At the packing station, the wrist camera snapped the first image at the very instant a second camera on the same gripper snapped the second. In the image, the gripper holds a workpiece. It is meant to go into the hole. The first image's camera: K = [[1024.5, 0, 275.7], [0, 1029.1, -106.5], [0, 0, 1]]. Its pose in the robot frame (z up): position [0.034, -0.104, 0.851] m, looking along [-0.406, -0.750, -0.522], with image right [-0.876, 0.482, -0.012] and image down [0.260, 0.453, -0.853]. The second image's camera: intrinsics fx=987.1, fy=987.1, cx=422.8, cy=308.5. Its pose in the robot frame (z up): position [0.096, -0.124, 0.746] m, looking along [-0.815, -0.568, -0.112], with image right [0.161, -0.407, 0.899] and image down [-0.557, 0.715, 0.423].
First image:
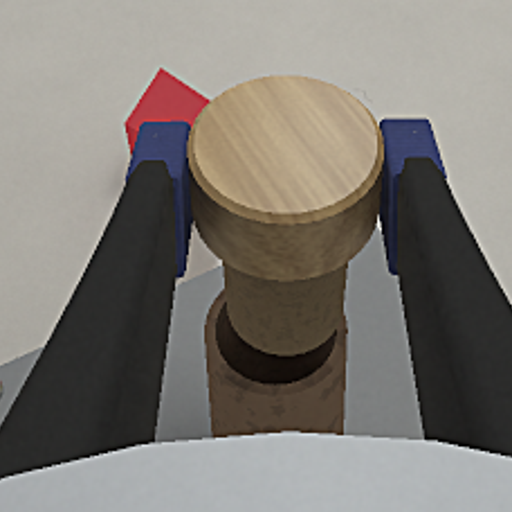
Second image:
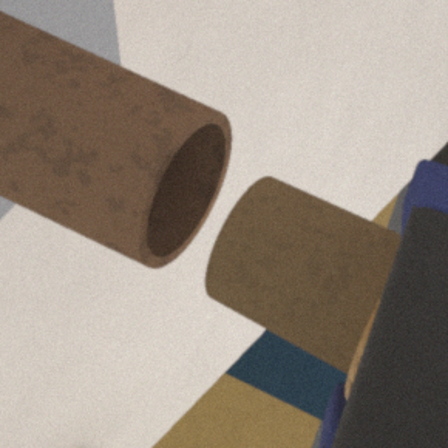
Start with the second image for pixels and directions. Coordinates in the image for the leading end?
(242, 238)

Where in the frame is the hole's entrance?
(188, 191)

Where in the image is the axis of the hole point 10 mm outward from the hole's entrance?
(247, 219)

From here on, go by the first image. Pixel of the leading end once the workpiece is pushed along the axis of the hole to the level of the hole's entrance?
(285, 342)

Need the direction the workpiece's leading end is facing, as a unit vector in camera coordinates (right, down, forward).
[0.00, 0.84, 0.55]

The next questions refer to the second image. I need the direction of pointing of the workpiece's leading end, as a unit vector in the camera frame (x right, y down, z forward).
[-0.89, -0.44, 0.13]

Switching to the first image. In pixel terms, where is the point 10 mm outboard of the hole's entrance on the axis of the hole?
(275, 291)

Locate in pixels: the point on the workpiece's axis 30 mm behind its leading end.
(285, 179)

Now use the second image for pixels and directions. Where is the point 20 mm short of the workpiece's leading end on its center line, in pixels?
(363, 298)

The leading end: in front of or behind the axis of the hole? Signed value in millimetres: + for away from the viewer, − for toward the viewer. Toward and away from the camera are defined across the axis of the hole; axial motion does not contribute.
-1.8

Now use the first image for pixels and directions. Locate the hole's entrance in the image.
(275, 328)

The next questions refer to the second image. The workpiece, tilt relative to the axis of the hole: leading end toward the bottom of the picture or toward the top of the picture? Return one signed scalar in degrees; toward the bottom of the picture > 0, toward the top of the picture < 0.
-1

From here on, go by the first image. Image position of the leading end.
(285, 301)

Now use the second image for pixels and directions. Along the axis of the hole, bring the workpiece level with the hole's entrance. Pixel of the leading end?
(175, 206)

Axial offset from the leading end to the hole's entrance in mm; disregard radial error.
11.2 mm
